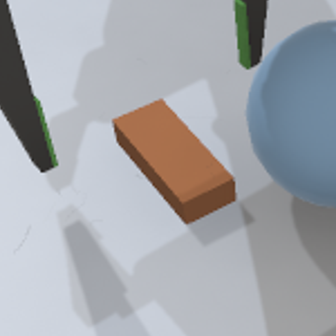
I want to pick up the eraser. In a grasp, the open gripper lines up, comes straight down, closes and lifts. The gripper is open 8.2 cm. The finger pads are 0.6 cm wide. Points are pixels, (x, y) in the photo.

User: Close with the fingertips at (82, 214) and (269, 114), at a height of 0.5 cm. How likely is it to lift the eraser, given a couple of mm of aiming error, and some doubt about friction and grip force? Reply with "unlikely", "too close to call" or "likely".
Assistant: likely
